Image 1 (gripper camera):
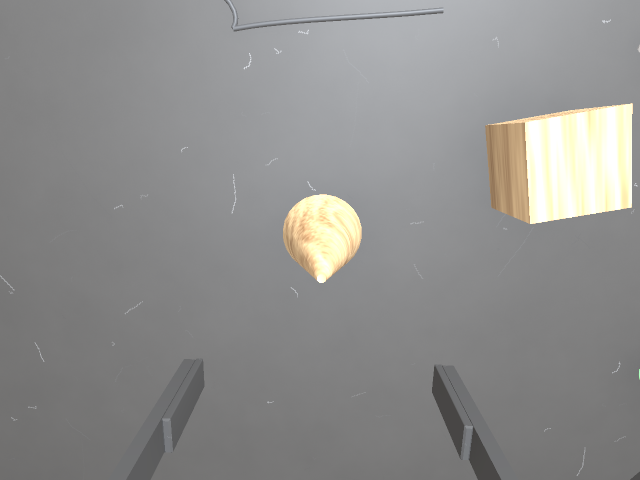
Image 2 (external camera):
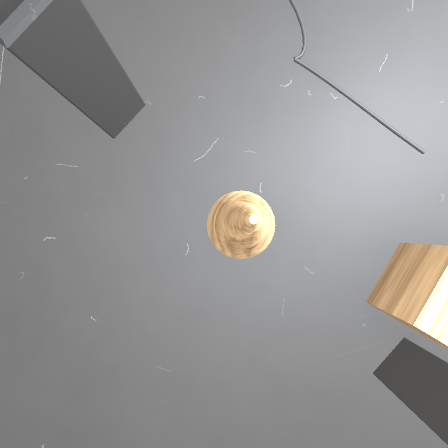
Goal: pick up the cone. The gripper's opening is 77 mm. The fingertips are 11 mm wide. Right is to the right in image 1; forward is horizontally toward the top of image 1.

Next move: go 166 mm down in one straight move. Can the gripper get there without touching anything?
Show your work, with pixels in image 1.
Path of the gripper's tip: (318, 375) to (321, 247)
Height above the table: 168 mm to 2 mm
After 162 mm, the body of the gripper hits the cone at (319, 282).
Answer: No
